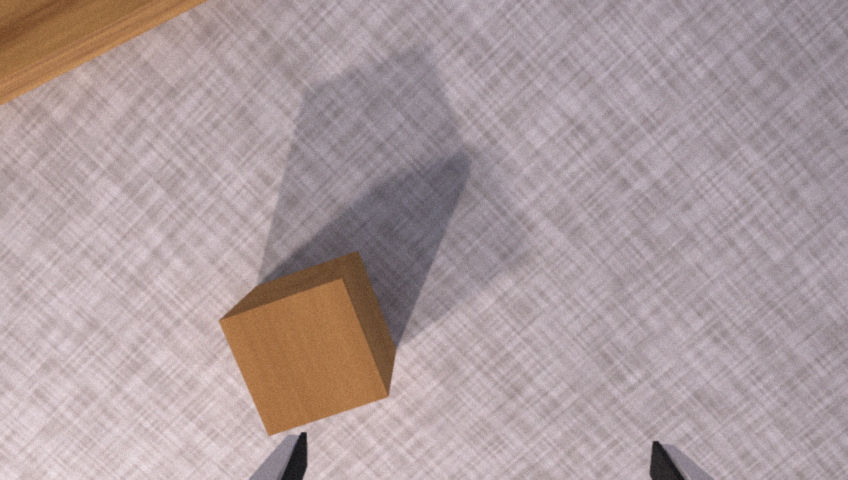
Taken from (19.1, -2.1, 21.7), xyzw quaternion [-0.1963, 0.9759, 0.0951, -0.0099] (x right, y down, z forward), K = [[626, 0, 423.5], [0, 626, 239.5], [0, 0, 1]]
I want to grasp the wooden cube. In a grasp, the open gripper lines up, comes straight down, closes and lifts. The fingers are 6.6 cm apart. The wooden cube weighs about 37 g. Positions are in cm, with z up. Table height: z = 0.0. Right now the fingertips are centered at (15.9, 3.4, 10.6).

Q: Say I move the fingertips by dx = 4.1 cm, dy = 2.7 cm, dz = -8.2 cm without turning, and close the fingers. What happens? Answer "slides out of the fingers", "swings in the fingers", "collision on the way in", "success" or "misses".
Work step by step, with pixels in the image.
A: Open fingertips: (211, 342) and (413, 347)
Their height above the table: 2.4 cm
Way in: clear.
The fingers overlap it by 1.6 cm from their tips.
Width at the pads: 4.4 cm
Once gripped, the pads press on it about 20° from head-on.
Weight: about 37 g
Center of mass: (316, 336), 0.1 cm horizontally from the middle of where it's gripped
The pads can hold that.
Answer: success

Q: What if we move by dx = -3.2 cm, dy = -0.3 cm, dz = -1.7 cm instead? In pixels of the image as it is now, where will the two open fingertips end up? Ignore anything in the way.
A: (461, 448) and (761, 455)

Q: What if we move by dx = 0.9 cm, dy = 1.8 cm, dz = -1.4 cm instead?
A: (254, 469) and (555, 477)
